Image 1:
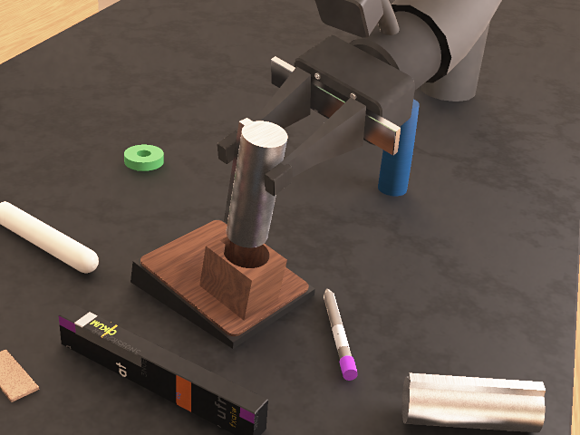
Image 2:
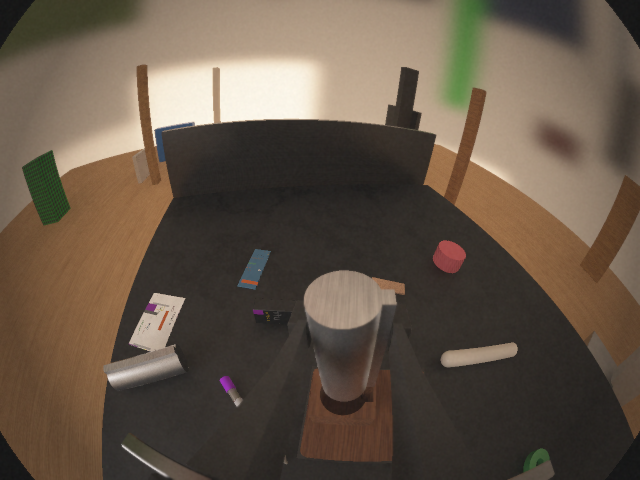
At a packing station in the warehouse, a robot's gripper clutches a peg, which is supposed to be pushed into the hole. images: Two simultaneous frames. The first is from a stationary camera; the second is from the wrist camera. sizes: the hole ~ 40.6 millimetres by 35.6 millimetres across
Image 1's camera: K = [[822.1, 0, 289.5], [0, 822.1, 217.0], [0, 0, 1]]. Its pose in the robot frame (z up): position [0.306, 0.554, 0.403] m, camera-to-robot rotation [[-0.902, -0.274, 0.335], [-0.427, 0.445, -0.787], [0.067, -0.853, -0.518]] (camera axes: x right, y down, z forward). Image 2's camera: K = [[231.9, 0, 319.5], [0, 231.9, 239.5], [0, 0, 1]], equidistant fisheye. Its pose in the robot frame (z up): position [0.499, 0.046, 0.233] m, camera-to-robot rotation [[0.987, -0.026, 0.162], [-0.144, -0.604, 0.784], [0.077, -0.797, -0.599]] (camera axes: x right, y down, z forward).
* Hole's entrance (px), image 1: (246, 252)
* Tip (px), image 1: (247, 233)
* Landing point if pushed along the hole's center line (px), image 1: (243, 254)
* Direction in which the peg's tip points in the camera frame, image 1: [-0.17, 0.76, 0.63]
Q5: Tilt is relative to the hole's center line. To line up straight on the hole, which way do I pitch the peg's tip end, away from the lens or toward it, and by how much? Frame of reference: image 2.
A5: Away from the lens, 2°
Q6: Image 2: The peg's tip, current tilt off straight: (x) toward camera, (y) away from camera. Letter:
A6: x
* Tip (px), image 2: (344, 381)
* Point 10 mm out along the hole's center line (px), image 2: (343, 390)
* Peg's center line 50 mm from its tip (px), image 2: (344, 346)
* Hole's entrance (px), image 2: (343, 393)
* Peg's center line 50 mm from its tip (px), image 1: (256, 180)
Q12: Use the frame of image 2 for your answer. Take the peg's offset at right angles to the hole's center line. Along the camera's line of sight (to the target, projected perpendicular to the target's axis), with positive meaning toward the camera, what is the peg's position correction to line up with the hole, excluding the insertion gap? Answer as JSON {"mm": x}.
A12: {"mm": 3.7}
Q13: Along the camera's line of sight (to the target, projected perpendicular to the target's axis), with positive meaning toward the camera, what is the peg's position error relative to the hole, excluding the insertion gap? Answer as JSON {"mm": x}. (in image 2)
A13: {"mm": -3.7}
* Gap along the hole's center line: 20.5 mm
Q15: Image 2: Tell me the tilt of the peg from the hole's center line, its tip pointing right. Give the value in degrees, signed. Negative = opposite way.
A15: 1
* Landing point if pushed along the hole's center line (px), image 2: (344, 389)
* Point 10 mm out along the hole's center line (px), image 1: (248, 242)
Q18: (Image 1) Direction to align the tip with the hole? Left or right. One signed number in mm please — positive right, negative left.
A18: 2.3
